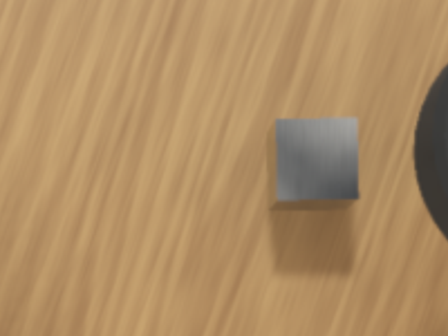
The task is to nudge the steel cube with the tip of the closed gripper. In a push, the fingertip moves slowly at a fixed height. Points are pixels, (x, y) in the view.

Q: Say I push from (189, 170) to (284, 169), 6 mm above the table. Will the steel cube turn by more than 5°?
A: No
